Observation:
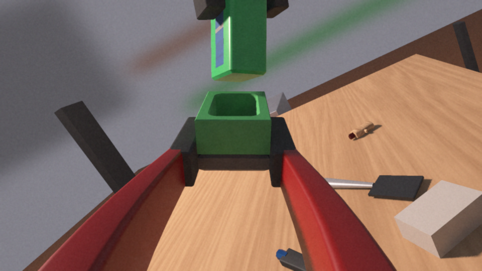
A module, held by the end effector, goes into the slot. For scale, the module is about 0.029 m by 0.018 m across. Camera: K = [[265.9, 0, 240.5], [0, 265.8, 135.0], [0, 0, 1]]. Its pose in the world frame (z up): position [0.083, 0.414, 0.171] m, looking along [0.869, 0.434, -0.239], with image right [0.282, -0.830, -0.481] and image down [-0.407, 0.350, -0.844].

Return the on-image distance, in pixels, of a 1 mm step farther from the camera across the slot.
0.7
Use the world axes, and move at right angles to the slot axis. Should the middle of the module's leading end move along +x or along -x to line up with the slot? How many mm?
13.3 mm -x
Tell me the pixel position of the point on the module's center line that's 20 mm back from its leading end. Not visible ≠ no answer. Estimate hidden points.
[237, 35]
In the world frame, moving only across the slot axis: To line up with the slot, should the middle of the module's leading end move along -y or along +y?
-y
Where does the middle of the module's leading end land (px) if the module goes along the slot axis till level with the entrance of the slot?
[237, 94]
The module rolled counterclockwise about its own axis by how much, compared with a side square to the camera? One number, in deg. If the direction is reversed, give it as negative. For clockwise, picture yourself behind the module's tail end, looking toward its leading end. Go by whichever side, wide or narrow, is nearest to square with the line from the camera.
+24
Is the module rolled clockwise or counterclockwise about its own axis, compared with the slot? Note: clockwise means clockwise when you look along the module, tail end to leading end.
Counterclockwise
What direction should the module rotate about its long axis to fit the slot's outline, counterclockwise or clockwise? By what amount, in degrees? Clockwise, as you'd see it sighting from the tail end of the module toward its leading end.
25° clockwise
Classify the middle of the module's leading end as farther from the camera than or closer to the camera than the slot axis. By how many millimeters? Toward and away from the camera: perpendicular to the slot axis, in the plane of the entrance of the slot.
13.6 mm farther
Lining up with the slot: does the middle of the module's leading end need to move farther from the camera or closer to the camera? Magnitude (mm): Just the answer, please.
13.6 mm closer
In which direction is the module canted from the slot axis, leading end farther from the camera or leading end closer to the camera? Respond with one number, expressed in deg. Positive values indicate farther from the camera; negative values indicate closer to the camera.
-21
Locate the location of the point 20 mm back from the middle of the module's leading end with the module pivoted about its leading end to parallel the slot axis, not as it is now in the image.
[236, 33]
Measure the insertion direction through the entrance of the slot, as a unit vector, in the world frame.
[0.00, 0.50, -0.87]
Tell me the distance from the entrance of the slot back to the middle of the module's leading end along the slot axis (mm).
8.3
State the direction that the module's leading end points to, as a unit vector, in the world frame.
[-0.35, 0.38, -0.86]
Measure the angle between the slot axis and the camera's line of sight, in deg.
72
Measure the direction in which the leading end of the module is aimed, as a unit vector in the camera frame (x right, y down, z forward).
[0.00, 1.00, 0.07]
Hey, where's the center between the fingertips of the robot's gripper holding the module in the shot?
[244, 13]
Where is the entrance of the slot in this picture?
[234, 103]
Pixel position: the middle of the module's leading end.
[237, 78]
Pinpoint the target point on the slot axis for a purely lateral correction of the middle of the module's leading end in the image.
[234, 85]
